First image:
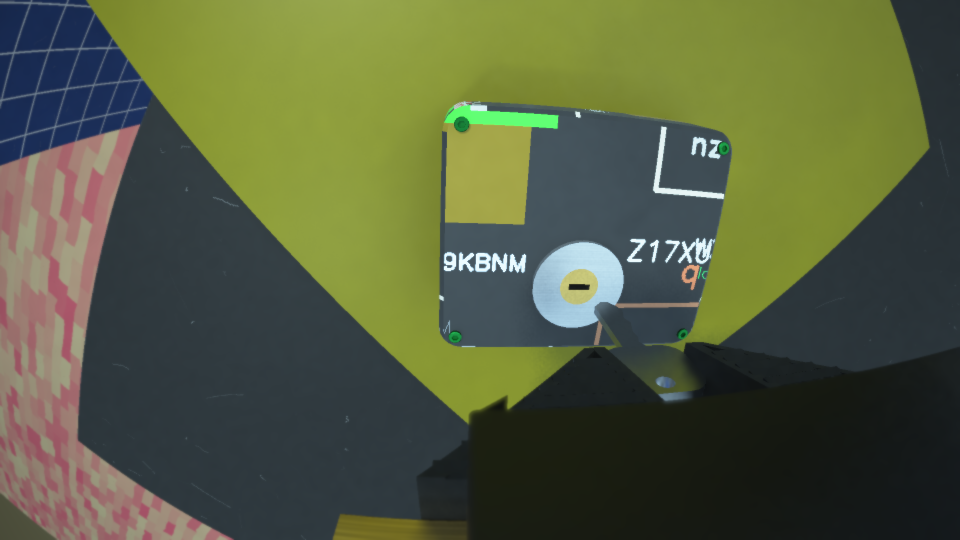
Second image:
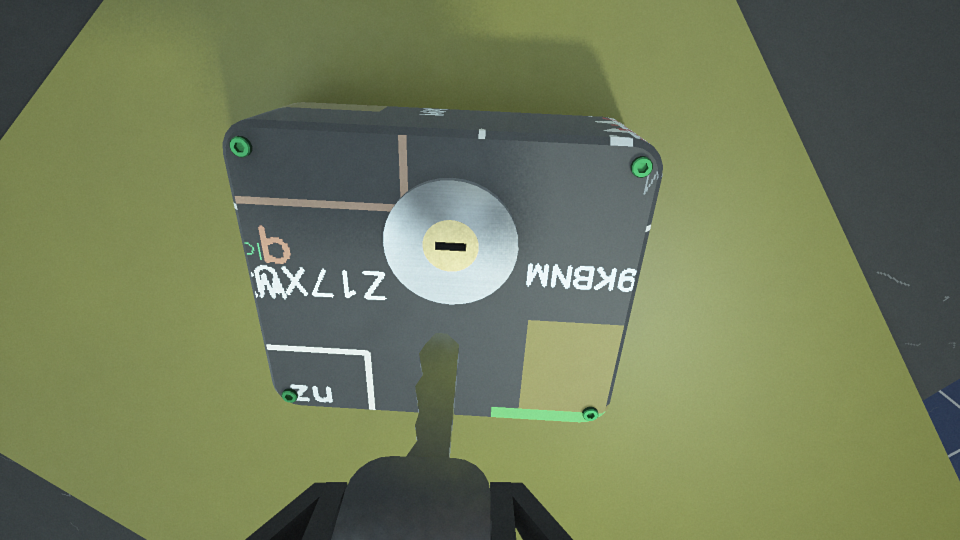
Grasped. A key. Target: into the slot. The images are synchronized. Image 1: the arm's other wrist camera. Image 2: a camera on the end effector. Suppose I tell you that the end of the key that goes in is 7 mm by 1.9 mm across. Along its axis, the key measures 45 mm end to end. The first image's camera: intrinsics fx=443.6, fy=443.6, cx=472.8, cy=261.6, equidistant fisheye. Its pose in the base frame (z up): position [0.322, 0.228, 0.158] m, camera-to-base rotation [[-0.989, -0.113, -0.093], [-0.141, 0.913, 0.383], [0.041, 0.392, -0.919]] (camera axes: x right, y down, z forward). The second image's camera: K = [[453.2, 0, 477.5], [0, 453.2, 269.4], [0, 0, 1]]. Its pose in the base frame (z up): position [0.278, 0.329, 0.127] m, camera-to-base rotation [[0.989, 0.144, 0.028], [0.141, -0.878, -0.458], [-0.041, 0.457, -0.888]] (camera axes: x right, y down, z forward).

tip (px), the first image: (603, 305)
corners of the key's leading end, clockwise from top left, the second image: (435, 333), (446, 333), (447, 340), (436, 340)
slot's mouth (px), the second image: (450, 246)
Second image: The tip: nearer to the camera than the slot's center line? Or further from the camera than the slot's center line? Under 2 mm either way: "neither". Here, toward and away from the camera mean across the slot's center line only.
further
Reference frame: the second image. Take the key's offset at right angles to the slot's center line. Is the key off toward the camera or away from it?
away
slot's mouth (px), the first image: (579, 286)
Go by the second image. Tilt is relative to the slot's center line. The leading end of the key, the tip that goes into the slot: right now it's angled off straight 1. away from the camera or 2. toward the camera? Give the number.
2
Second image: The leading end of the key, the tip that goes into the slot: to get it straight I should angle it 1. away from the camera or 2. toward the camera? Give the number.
1
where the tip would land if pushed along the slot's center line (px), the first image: (579, 267)
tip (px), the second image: (441, 337)
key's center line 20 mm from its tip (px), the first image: (628, 338)
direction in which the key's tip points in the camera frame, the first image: [-0.03, -0.30, 0.95]
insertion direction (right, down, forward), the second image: [0.04, -0.46, 0.89]
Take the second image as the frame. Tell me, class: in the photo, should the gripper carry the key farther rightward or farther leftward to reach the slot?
It should carry it farther leftward.
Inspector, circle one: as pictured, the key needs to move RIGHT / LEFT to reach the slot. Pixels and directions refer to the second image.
Left
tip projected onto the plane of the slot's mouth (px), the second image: (453, 273)
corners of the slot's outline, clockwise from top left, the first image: (569, 283), (590, 284), (589, 289), (568, 289)
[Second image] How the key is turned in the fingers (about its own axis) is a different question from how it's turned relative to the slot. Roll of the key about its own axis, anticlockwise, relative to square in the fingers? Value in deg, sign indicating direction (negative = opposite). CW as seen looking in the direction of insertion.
-1
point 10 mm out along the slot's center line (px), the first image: (587, 301)
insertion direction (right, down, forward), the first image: [-0.04, -0.39, 0.92]
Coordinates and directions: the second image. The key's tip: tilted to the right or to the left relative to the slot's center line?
left
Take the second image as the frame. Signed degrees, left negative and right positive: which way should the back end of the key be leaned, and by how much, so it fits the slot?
-2°
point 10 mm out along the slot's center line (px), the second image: (446, 266)
